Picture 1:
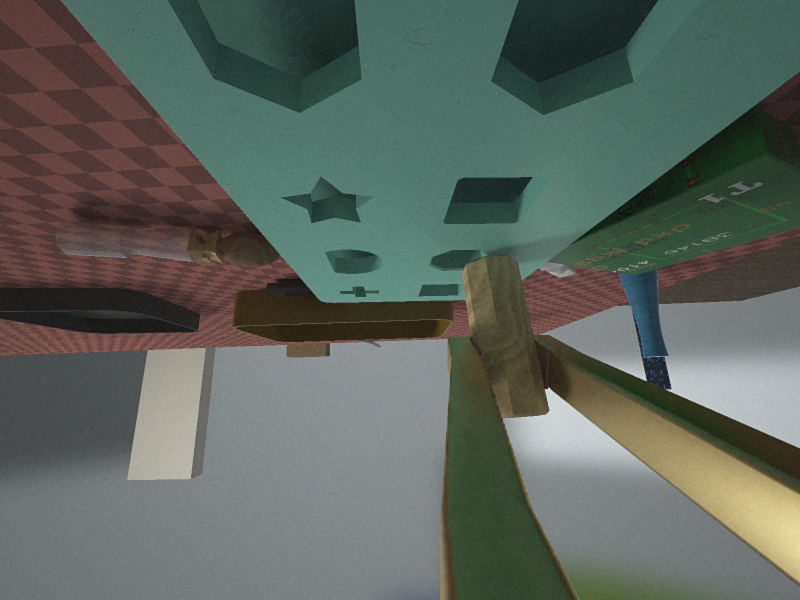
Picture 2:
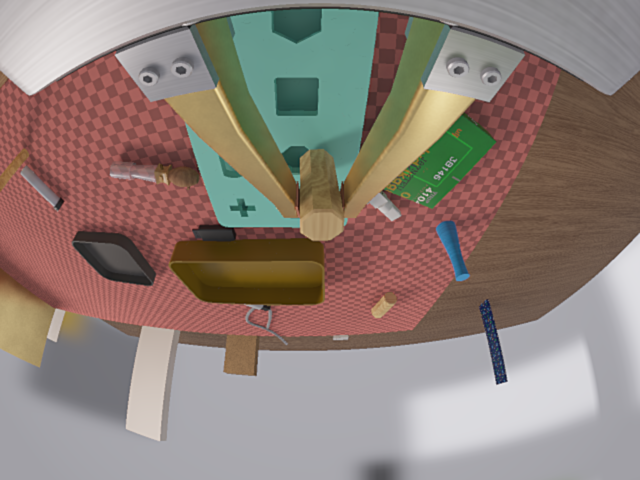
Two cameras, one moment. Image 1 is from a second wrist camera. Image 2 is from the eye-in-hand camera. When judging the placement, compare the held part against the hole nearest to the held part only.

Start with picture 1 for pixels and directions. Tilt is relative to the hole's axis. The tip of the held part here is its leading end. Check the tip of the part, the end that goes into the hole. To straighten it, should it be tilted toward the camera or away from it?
Toward the camera

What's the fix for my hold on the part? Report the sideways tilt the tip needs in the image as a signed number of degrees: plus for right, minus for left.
4°

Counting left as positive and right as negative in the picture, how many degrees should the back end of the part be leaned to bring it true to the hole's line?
4°

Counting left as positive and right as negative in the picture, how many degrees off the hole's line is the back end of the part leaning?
-4°

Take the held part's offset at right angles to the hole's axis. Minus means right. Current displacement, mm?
-12 mm

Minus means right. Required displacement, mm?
12 mm

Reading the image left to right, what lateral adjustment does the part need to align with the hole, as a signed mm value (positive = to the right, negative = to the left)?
-12 mm
